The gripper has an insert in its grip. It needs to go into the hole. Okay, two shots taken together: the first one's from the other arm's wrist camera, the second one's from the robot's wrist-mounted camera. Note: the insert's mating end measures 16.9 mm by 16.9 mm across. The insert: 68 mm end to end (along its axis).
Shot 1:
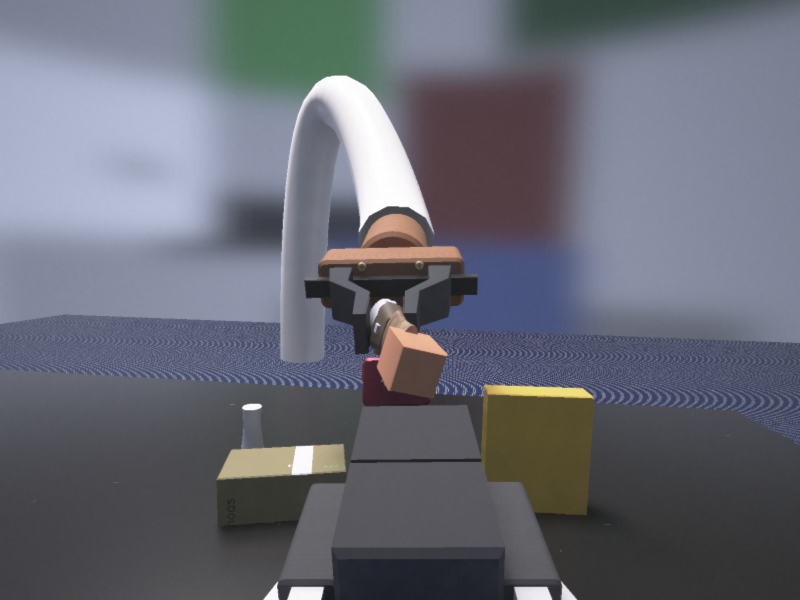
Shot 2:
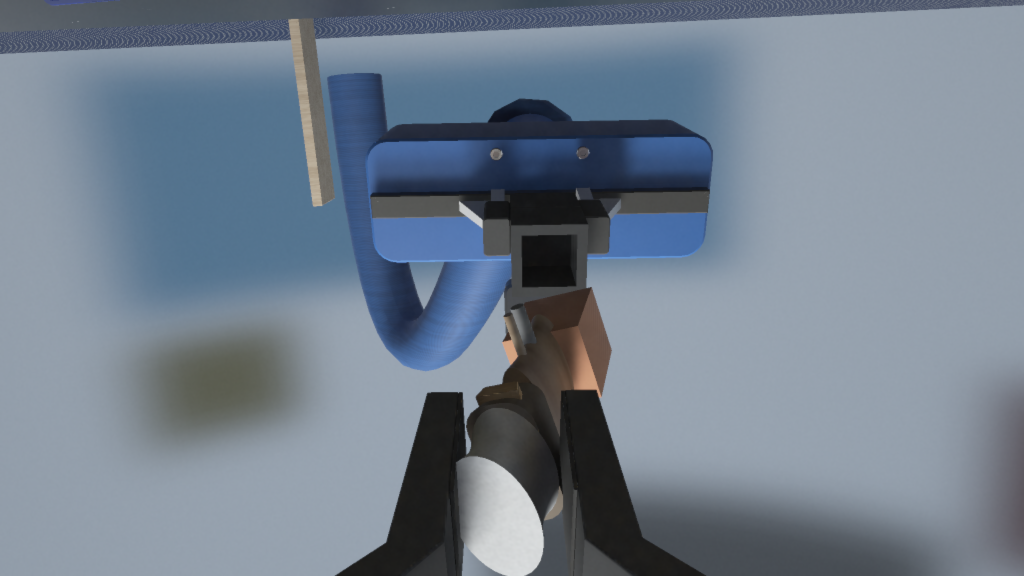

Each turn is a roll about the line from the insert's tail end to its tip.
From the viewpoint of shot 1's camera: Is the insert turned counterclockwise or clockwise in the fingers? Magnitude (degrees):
clockwise, 19°
